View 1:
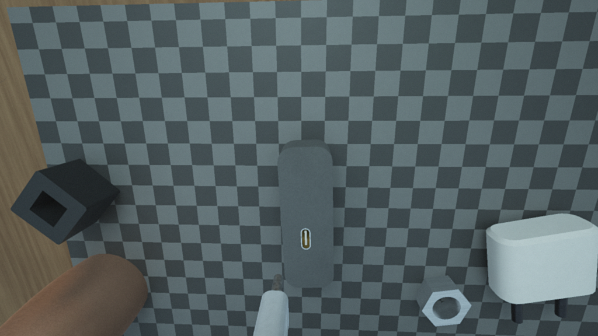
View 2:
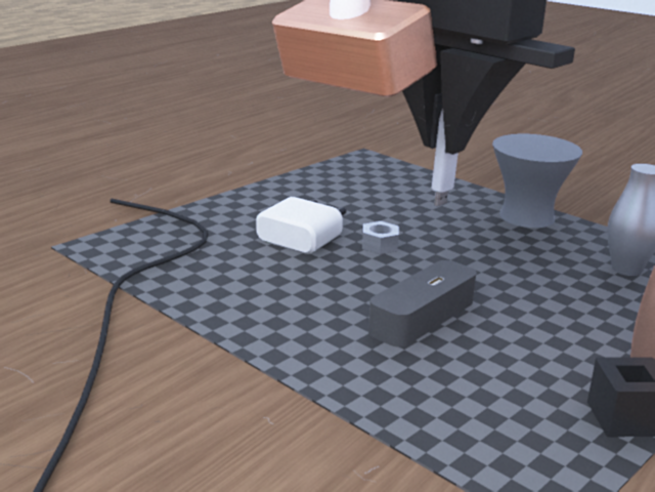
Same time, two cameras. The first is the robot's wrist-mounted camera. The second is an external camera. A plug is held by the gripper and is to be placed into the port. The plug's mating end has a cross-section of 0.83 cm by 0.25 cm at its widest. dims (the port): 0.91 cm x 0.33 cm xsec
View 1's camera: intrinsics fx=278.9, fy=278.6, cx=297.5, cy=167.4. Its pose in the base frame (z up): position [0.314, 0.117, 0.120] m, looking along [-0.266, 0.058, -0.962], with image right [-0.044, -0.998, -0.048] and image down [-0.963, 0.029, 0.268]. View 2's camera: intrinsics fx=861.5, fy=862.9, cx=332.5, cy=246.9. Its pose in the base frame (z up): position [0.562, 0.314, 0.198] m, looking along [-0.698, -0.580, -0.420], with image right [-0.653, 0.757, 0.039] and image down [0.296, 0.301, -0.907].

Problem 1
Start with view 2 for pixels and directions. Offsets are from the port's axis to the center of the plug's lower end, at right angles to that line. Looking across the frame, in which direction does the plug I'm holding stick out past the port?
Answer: To the left.
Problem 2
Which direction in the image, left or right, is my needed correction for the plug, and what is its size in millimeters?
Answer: Right, 1.4 mm
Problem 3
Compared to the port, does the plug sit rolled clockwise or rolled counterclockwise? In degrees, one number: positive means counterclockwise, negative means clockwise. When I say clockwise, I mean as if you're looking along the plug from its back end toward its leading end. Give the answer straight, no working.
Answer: -1.9
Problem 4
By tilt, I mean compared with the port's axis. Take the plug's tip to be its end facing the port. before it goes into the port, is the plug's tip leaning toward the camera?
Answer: yes
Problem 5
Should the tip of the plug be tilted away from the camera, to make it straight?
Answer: Yes
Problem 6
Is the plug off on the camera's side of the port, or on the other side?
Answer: the camera's side
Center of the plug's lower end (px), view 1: (279, 286)
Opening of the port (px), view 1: (305, 239)
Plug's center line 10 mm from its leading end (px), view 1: (274, 318)
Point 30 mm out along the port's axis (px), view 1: (303, 288)
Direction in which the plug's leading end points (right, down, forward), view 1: [0.05, -0.31, 0.95]
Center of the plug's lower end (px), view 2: (440, 204)
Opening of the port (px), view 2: (436, 281)
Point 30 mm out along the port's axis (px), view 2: (441, 221)
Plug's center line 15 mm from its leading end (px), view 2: (444, 170)
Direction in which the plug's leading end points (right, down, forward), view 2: [-0.07, 0.92, 0.39]
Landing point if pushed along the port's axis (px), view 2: (431, 293)
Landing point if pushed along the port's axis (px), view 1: (291, 214)
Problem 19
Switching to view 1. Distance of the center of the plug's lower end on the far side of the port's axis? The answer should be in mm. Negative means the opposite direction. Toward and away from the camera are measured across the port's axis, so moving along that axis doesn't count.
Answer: -10.5
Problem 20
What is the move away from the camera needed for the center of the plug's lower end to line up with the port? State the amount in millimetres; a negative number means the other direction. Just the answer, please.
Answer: 10.5
